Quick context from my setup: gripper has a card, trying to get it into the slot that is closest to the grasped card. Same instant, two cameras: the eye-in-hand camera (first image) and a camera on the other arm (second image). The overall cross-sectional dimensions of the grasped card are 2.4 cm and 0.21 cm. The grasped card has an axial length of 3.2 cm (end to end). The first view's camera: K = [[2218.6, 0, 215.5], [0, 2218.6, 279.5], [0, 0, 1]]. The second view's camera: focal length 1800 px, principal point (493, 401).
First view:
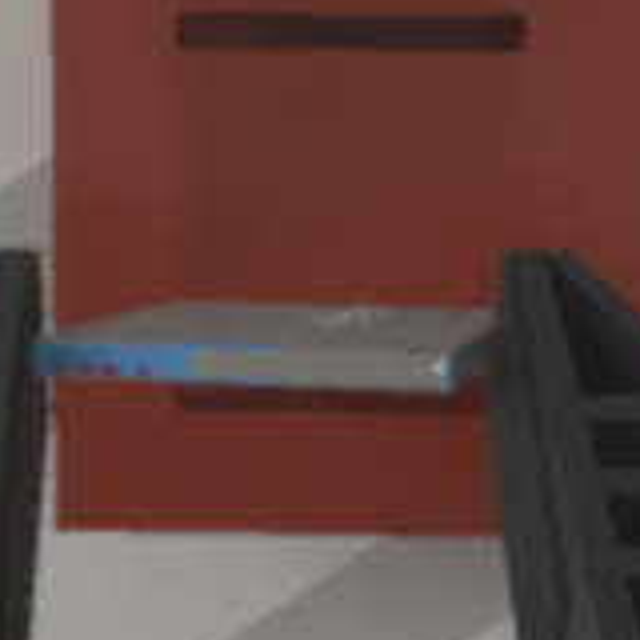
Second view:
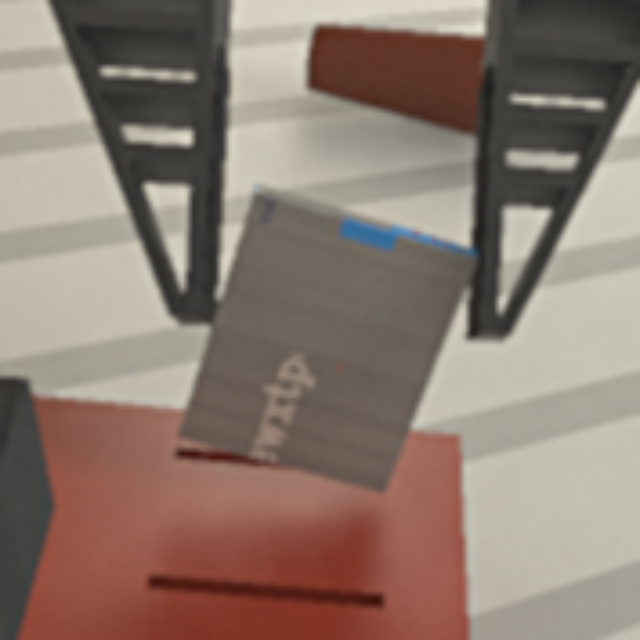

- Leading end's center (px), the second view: (282, 461)
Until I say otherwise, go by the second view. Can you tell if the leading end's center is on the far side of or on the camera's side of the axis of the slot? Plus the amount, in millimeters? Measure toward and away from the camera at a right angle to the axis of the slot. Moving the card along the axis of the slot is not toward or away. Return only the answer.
5.9 mm to the camera's side
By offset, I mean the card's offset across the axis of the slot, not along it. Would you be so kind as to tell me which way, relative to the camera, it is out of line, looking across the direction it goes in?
Toward the camera
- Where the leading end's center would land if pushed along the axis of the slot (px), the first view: (346, 313)
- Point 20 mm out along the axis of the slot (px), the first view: (352, 452)
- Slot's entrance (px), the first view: (347, 394)
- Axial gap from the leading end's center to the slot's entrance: 3.7 mm
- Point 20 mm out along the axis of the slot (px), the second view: (295, 308)
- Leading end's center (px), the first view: (347, 321)
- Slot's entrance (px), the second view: (282, 462)
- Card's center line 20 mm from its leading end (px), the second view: (334, 316)
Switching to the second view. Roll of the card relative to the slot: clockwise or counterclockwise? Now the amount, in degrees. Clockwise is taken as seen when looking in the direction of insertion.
0.2 degrees counterclockwise
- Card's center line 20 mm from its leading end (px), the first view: (283, 345)
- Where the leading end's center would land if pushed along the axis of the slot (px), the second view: (280, 489)
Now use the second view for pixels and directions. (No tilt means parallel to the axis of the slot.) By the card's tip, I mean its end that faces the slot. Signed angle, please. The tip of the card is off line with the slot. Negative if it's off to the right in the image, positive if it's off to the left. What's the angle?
12.0°
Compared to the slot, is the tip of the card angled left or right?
Left.
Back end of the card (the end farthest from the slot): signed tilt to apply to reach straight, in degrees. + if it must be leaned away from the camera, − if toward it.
4.1°
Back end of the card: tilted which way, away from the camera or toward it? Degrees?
Toward the camera, 4.1°
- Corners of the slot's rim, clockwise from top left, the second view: (177, 447), (387, 466), (387, 478), (174, 458)
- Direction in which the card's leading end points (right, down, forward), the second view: [-0.34, 0.79, 0.51]
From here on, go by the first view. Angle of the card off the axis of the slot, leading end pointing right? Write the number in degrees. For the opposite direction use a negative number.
+12.0
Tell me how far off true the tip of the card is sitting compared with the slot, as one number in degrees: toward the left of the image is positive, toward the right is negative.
-12.0°
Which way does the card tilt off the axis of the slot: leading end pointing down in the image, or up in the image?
Down
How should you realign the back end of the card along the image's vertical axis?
Tilt it down
